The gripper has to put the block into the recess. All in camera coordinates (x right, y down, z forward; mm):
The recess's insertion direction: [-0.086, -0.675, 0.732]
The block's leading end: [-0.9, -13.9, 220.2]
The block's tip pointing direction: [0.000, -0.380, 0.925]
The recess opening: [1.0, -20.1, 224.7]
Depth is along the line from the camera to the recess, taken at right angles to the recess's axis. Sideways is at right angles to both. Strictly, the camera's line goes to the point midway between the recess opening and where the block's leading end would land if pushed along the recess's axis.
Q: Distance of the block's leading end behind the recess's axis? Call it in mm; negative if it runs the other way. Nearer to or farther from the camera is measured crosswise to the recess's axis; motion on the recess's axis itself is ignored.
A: 1.3
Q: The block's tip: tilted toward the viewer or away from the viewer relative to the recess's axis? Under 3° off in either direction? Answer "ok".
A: Away
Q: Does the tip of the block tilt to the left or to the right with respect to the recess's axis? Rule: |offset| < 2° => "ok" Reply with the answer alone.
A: Right
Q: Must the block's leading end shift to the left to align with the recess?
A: No
